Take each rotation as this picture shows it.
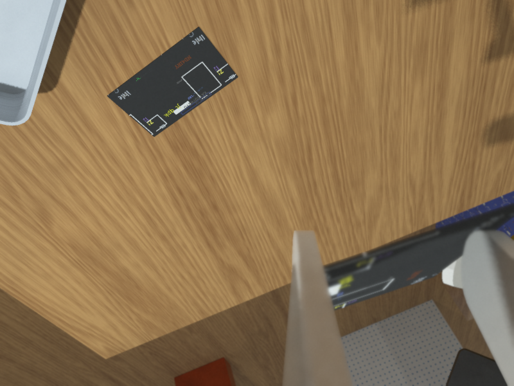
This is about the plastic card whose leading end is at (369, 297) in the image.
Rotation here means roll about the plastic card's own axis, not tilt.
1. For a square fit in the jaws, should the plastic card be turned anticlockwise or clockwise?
clockwise
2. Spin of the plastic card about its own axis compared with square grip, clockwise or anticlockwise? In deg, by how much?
anticlockwise, 17°
